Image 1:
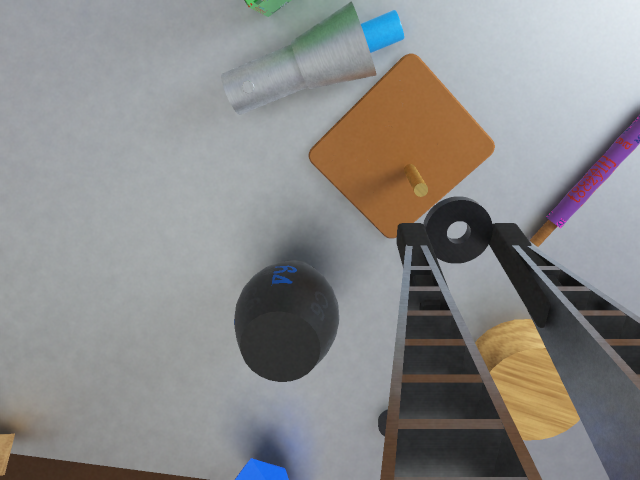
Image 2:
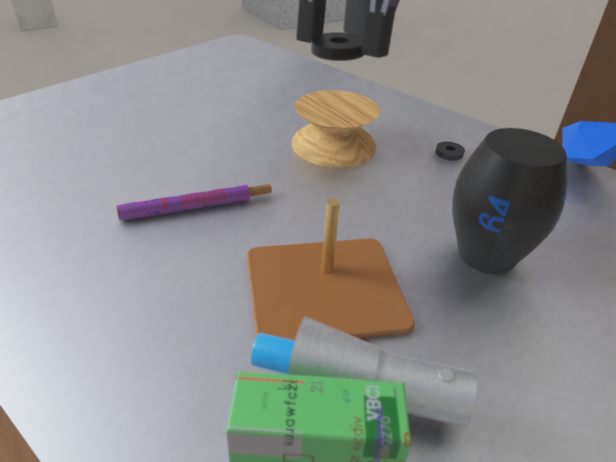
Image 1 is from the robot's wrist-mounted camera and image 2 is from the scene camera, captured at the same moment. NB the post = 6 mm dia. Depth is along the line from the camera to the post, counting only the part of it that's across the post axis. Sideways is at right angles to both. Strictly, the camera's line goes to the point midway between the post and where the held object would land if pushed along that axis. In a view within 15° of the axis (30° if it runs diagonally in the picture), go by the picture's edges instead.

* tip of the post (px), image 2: (333, 201)
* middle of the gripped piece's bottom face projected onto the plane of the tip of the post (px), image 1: (423, 177)
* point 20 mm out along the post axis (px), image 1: (427, 202)
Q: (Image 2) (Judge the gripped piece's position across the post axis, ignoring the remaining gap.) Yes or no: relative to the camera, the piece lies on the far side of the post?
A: No
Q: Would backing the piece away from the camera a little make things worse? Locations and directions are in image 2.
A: No
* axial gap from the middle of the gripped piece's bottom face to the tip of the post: 69.0 mm
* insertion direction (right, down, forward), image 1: [0.05, -0.33, 0.94]
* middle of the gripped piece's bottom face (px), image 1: (455, 227)
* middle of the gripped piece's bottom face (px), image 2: (338, 52)
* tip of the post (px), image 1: (421, 190)
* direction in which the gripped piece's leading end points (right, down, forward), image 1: [0.00, -0.35, 0.94]
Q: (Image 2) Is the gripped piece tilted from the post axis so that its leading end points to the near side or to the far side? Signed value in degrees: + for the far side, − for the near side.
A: -2
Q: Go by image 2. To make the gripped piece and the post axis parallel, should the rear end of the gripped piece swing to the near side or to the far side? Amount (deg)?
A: 2° to the near side
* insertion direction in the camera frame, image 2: [-0.04, 0.78, 0.63]
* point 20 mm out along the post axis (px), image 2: (337, 163)
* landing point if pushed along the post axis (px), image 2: (325, 207)
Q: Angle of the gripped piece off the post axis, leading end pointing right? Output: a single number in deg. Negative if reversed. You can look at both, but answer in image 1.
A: -2
